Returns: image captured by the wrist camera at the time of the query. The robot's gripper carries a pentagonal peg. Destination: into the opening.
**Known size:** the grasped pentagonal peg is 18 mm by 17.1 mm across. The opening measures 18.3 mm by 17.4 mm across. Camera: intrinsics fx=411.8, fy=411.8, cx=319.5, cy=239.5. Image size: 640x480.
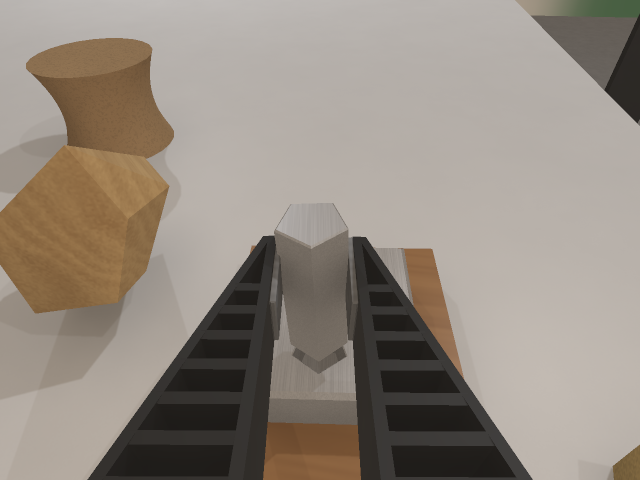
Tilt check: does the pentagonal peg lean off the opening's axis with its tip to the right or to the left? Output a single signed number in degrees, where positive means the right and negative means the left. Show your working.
Tip at (318, 336)
30 mm back along its center line: (314, 272)
If it were straight, that would be at (317, 272)
The difference has a component of 3.3 px to the left
At about 3.65 px/mm, that's 3.3 / 3.65 = 0.9 mm
Its back end leans asin(0.9 / 30) = 2° that way, so its tip points to the right
So: +2

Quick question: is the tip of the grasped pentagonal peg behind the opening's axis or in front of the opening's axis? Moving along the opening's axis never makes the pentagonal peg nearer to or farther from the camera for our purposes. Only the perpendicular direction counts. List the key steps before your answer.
Tip at (318, 336), opening at (319, 347)
Gap along the axis ≈ 10.8 mm
Pushed straight in, it lands at (319, 354)
Its miss has a component of 7.3 px toward the viewer
Scale that way ≈ 2.54 px/mm
Offset = 7.3 / 2.54 = 2.9 mm
So: in front
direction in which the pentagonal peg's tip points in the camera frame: [0.04, 0.74, 0.67]
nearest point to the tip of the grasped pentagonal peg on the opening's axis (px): (319, 329)
